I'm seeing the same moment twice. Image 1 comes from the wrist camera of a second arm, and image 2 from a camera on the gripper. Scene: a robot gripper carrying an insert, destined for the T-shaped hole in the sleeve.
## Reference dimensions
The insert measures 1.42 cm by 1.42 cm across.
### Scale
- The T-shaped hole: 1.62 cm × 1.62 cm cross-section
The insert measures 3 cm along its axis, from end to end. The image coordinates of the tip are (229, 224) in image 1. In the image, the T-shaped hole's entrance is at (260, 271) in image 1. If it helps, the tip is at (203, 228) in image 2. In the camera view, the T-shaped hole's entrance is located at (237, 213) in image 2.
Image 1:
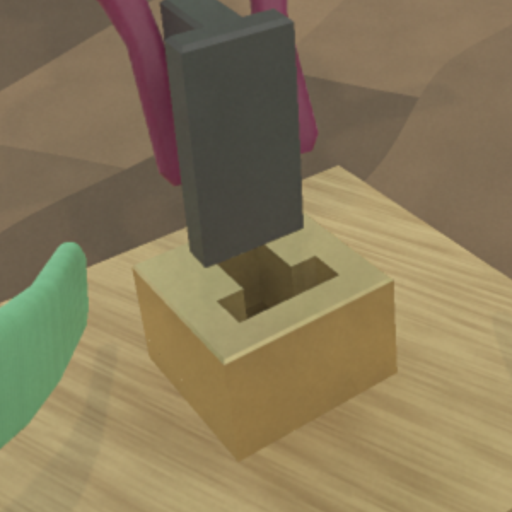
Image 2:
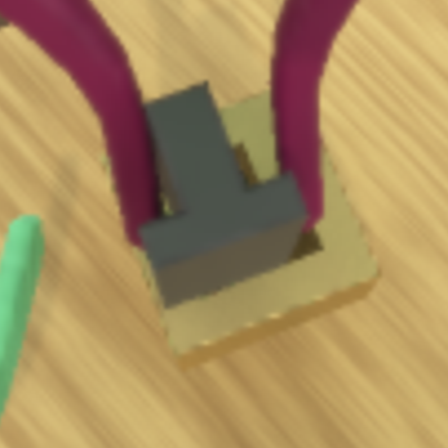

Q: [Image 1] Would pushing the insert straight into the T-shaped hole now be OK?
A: No. Tilt the insert's tail end 2° away from the camera, pivoting on its tip. Shift the insert 3 mm right and 5 mm away from the camera. Then slide it straight in.
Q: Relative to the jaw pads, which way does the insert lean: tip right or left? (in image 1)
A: left
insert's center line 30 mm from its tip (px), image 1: (209, 12)
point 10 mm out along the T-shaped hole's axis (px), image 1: (253, 211)
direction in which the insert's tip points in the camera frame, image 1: [0.00, 0.86, 0.51]
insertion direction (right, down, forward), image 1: [0.04, 0.88, 0.48]
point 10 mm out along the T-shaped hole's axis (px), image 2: (237, 192)
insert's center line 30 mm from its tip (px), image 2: (203, 165)
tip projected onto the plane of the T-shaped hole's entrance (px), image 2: (206, 249)
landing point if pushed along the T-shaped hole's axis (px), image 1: (238, 295)
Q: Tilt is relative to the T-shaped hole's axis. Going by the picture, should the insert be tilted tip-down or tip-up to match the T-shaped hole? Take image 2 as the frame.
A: tip-down
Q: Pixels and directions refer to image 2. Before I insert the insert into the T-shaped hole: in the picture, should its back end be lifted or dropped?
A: Lifted
